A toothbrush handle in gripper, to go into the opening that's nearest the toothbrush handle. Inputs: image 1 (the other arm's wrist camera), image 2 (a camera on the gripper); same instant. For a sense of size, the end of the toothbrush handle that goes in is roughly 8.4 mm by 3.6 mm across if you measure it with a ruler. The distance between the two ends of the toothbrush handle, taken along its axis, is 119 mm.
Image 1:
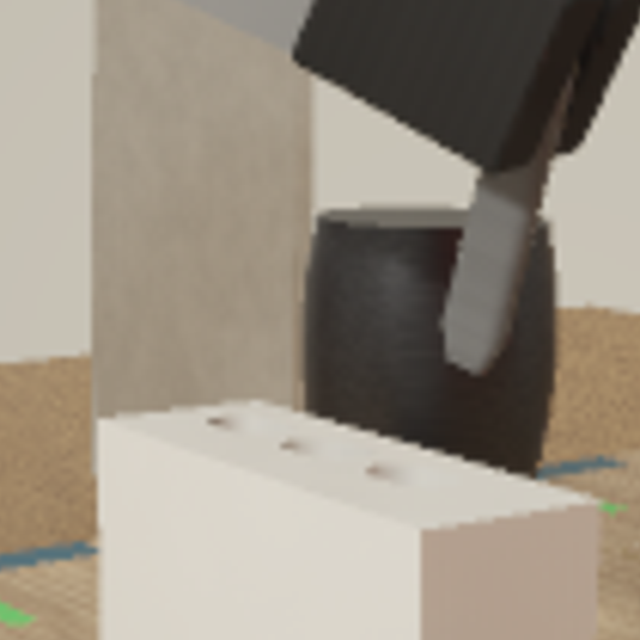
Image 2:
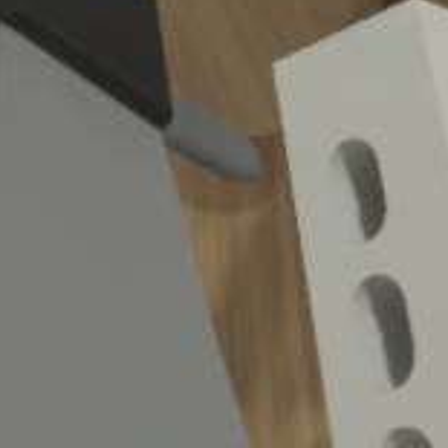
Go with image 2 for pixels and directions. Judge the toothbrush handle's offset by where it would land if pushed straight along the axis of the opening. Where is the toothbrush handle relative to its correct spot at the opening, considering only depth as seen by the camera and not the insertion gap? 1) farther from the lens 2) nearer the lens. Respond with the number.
1
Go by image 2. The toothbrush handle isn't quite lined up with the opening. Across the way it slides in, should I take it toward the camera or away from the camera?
toward
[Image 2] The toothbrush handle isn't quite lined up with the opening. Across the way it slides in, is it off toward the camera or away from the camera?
away
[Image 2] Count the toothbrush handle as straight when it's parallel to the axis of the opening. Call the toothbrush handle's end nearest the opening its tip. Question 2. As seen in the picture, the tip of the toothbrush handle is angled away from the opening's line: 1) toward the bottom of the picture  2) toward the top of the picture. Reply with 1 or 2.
1
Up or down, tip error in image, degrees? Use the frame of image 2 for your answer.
Down 11°
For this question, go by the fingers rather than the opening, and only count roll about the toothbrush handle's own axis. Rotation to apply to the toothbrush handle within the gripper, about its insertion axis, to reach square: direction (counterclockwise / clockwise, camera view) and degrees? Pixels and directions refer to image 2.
counterclockwise, 11°
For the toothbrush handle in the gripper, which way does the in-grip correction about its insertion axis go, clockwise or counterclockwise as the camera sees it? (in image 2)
counterclockwise
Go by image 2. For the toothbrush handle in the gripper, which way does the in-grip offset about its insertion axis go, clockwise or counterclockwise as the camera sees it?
clockwise
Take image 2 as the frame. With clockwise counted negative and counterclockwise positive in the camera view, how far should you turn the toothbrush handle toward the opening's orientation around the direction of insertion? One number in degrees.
-16°
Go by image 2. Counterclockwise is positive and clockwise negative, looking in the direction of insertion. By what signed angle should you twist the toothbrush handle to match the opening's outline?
-16°
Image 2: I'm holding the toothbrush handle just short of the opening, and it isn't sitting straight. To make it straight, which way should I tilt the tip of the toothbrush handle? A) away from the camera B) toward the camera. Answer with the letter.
A
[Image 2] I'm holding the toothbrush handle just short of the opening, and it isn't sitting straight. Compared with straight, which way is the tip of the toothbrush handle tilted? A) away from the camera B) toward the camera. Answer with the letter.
B
